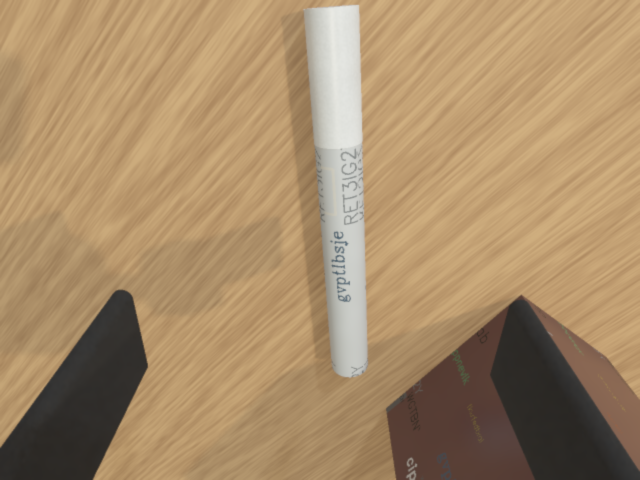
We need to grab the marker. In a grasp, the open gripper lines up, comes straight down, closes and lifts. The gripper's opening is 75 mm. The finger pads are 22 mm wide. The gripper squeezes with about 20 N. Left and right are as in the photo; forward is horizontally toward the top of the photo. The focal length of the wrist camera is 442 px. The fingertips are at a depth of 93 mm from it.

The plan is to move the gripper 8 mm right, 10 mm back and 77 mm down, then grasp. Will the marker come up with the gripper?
Yes.

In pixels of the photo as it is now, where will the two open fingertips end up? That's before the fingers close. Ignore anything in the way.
(244, 216) and (446, 220)

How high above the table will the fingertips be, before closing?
5 mm
